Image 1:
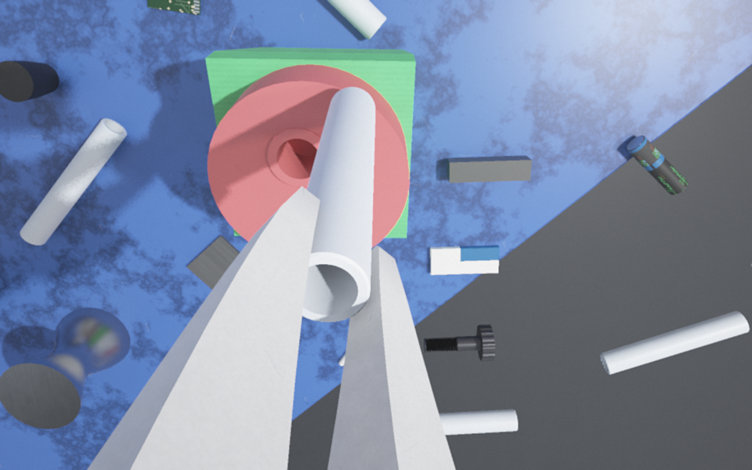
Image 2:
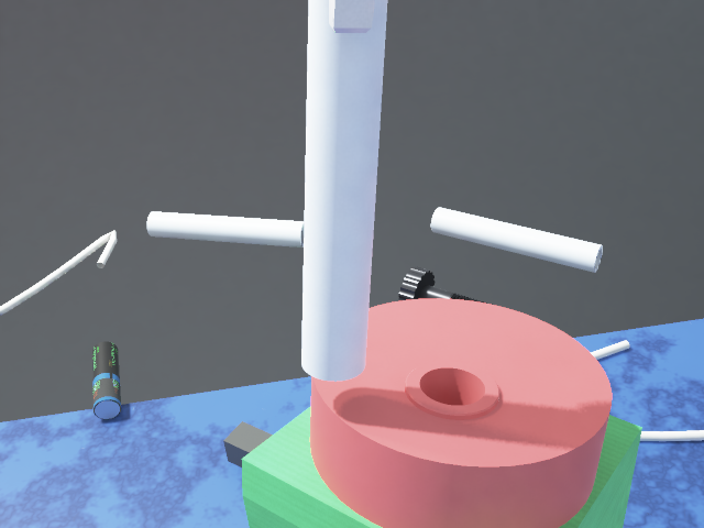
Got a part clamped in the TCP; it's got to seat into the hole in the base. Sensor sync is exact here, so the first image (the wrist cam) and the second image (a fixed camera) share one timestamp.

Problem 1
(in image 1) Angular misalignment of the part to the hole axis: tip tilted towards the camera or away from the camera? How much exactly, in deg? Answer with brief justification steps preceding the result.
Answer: Tip at [352, 109]
50 mm back along its center line: [344, 162]
If it were straight, that would be at [344, 162]
The difference has a component of 0.0 px towards the camera
At about 3.01 px/mm, that's 0.0 / 3.01 = 0.0 mm
Its back end leans asin(0.0 / 50) = 0° that way
Final answer: 0°
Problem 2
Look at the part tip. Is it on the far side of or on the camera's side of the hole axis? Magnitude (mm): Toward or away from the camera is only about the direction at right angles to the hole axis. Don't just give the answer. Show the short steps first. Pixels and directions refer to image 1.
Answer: Image 1: tip at [352, 109], hole at [298, 159]
Image 2: tip at [333, 363], hole at [452, 386]
Let g be the gap along the axis, d the offset away from image 1's camera, and s the offset to the right in image 1
s ≈ 16.1 mm
In image 1 it looks -25.2 mm out along the axis: 0.43 g + 0.9 d - 0.08 s = -25.2
In image 2 it looks 1.9 mm out along the axis: 0.83 g + 0.42 d + 0.37 s = 1.9
Solving: g = 11.3 mm, d = -32.0 mm
Final answer: Camera's side, 32.0 mm
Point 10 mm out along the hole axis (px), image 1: [295, 169]
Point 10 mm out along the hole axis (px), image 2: [455, 357]
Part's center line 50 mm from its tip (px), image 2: [340, 194]
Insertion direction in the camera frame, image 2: [-0.05, 0.89, 0.45]
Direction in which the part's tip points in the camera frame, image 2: [-0.05, 0.89, 0.45]
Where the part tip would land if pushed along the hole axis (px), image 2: [332, 396]
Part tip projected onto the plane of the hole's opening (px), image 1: [353, 101]
